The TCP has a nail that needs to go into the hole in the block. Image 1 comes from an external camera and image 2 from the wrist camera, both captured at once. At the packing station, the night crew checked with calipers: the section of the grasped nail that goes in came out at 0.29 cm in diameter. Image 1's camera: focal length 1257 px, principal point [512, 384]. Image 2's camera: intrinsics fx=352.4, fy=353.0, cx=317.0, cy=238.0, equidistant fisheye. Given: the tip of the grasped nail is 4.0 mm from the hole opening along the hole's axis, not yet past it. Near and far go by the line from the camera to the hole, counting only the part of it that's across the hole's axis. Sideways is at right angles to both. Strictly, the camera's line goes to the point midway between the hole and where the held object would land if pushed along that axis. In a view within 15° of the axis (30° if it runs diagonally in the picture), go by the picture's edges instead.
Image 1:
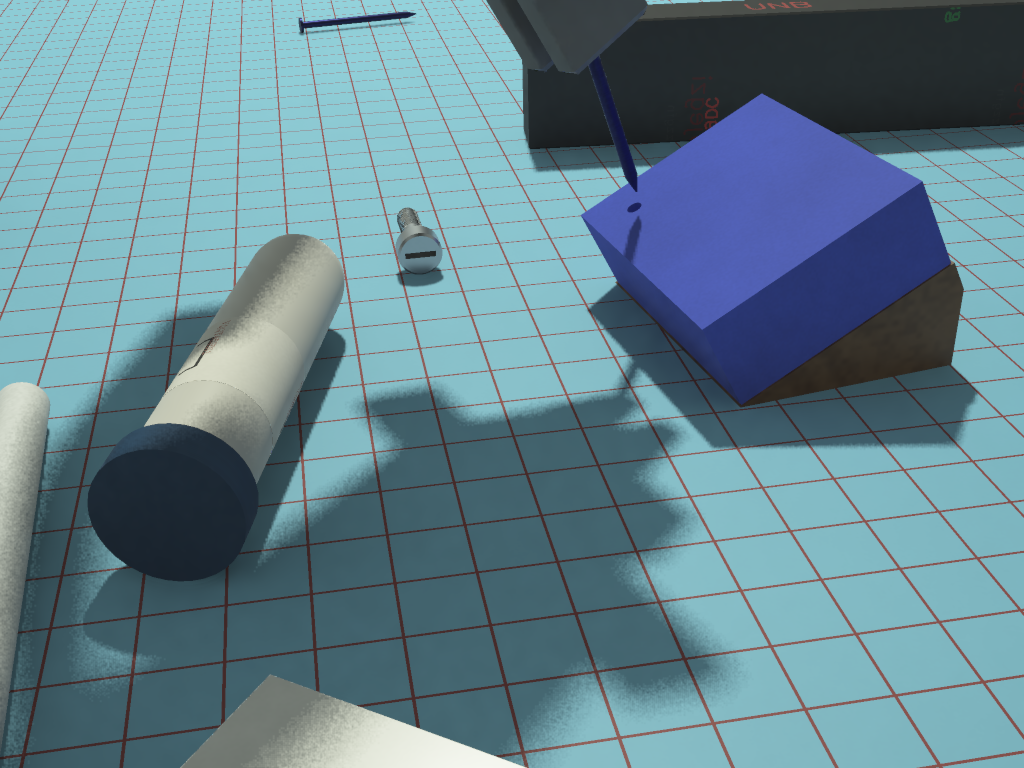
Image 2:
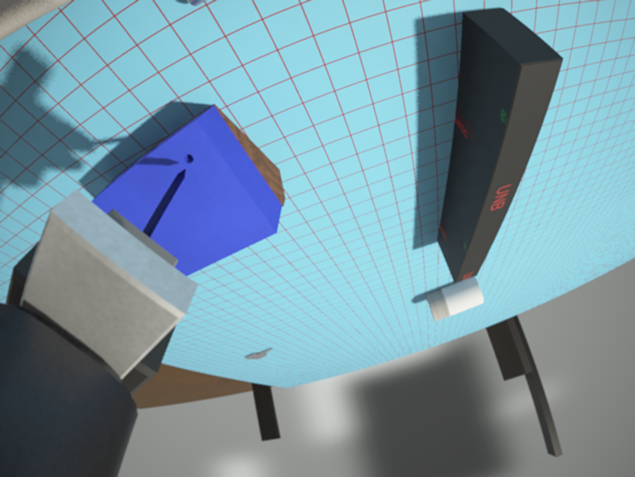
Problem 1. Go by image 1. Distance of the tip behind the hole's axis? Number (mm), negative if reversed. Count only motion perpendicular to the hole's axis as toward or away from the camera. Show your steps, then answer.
Image 1: tip at [636, 191], hole at [634, 207]
Image 2: tip at [185, 169], hole at [188, 158]
Let g be the gap along the axis, d the offset away from image 1's camera, and s the offset to the right in image 1
s ≈ 2.1 mm
In image 1 it looks 3.0 mm out along the axis: 0.87 g + 0.5 d = 3.0
In image 2 it looks 3.6 mm out along the axis: 0.5 g - 0.78 d + 0.37 s = 3.6
Solving: g = 4.0 mm, d = -1.0 mm
=> -1.0

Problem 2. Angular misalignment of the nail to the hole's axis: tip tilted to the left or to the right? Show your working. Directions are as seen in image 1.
Tip at [636, 191]
30 mm back along its center line: [600, 80]
If it were straight, that would be at [580, 83]
The difference has a component of 18.6 px to the right
At about 4.7 px/mm, that's 18.6 / 4.7 = 4.0 mm
Its tail end leans asin(4.0 / 30) = 8° that way, so its tip points to the left
=> Left

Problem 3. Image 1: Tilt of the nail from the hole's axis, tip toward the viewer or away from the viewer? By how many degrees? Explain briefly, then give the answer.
Tip at [636, 191]
30 mm back along its center line: [600, 80]
If it were straight, that would be at [580, 83]
The difference has a component of 5.1 px toward the viewer
At about 1.92 px/mm, that's 5.1 / 1.92 = 2.7 mm
Its tail end leans asin(2.7 / 30) = 5° that way, so its tip points away from the viewer
=> Away, 5 degrees
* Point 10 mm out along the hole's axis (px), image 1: [616, 173]
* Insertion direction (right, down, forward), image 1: [0.46, 0.69, 0.56]
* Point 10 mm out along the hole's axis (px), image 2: [179, 170]
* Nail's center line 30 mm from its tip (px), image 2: [151, 225]
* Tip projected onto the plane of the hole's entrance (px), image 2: [189, 164]
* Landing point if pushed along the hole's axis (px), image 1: [643, 205]
